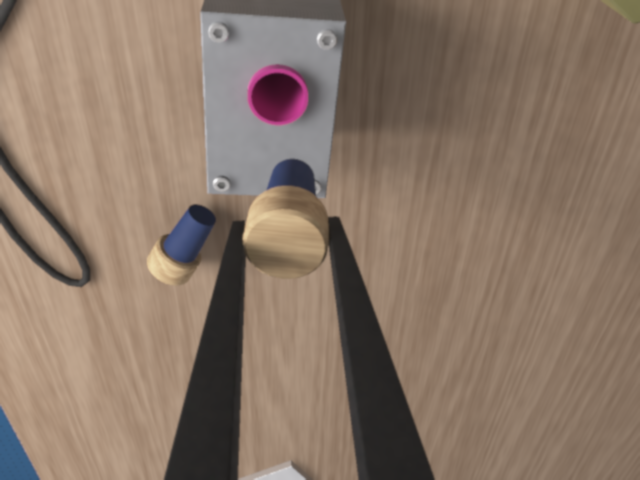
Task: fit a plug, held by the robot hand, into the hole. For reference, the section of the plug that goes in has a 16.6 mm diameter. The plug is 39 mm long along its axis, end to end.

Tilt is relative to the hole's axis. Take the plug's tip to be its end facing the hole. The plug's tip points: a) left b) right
b
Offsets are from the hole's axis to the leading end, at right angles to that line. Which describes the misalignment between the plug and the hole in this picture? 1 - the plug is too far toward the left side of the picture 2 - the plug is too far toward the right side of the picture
2
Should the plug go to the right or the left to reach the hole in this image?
The left
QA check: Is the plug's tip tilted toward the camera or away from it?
The tip is tilted 4° away from the camera.
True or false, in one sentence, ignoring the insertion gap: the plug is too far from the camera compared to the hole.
True, it is too far from the camera.
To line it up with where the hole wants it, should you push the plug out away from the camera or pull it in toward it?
Pull in
